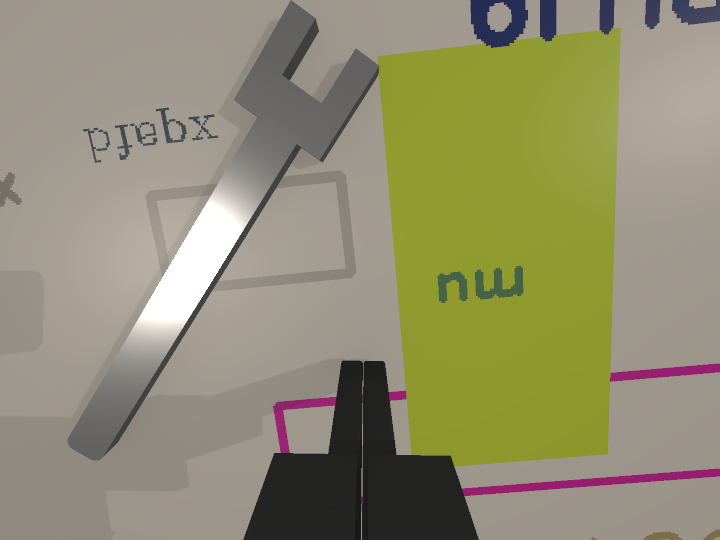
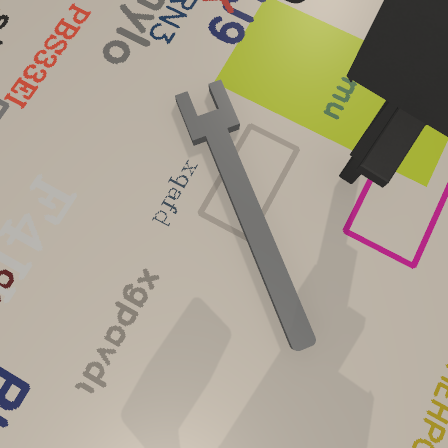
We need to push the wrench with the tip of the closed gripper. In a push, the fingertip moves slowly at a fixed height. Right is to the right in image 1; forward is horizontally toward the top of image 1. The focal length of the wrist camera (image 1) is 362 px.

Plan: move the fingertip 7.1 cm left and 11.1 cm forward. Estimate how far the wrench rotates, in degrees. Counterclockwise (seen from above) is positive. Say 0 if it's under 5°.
34

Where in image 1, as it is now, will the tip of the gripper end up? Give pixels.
(133, 37)

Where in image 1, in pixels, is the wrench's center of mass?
(210, 247)

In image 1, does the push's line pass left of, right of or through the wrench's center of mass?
Right of it
